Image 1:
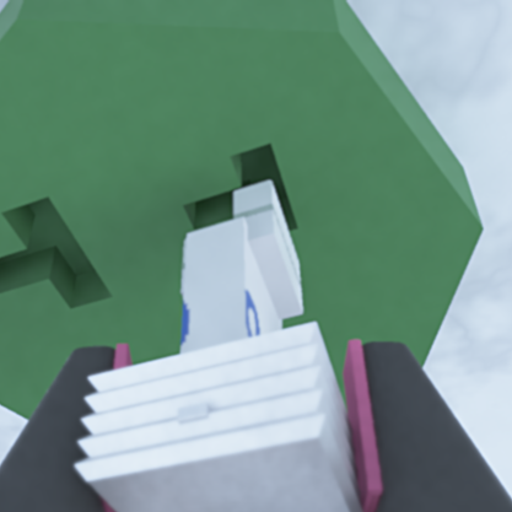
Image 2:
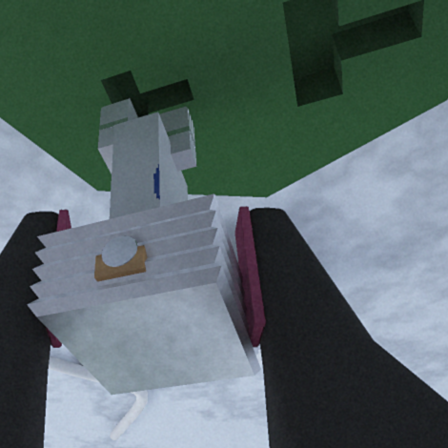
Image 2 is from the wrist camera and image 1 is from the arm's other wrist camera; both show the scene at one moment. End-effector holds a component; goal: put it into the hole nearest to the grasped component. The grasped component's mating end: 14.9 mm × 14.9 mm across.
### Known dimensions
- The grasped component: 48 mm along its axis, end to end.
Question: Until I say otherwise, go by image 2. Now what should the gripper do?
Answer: It's lined up and straight, so push it straight in.
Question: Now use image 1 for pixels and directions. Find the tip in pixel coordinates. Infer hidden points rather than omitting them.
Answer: (236, 234)
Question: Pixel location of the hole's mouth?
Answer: (235, 203)
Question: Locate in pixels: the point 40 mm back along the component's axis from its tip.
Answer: (238, 459)
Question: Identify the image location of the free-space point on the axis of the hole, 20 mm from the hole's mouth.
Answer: (236, 293)
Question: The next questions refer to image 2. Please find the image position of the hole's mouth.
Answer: (152, 101)
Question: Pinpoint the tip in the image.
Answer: (152, 125)
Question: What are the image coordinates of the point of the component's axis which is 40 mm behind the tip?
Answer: (154, 300)
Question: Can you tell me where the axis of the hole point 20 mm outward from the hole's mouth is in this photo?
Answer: (152, 171)
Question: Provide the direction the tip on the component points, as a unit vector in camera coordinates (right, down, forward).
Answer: [0.02, -0.82, 0.58]
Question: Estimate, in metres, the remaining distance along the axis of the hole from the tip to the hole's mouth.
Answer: 0.0074 m
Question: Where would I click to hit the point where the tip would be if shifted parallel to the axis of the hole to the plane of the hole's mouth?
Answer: (152, 101)
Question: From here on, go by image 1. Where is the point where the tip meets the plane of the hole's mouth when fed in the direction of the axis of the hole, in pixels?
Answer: (236, 203)
